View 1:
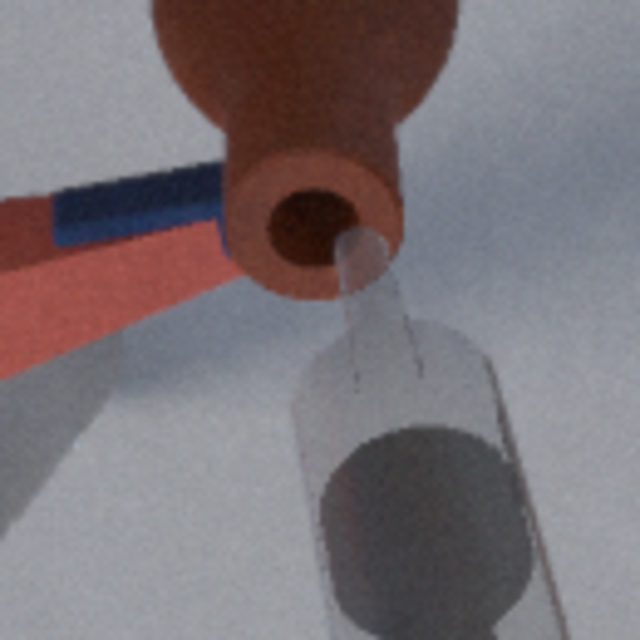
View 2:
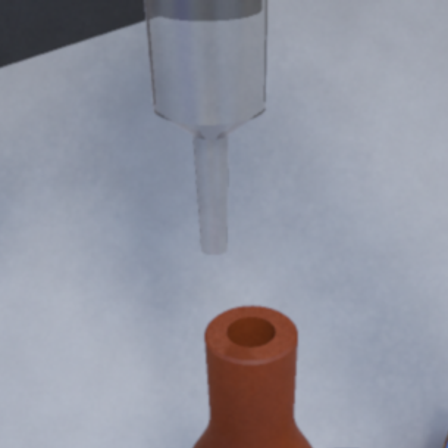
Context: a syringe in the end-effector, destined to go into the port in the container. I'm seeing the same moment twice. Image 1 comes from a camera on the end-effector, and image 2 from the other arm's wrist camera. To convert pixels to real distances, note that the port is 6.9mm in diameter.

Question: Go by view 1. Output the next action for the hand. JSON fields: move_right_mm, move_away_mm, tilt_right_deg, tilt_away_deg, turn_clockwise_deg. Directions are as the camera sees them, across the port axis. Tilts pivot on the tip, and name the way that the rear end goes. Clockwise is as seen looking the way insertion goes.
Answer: {"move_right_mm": -3.2, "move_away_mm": 5.3, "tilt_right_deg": -5, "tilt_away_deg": 0, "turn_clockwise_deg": 0}
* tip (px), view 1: [360, 248]
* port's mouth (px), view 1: [314, 229]
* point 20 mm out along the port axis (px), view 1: [320, 394]
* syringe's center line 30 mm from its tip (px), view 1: [424, 530]
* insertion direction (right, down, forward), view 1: [-0.06, -0.68, 0.73]
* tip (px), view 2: [214, 249]
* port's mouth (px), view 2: [251, 331]
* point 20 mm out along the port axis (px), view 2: [249, 198]
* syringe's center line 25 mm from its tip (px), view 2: [207, 37]
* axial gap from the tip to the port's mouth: 10.8 mm
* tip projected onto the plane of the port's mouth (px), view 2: [217, 315]
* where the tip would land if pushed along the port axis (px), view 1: [355, 164]
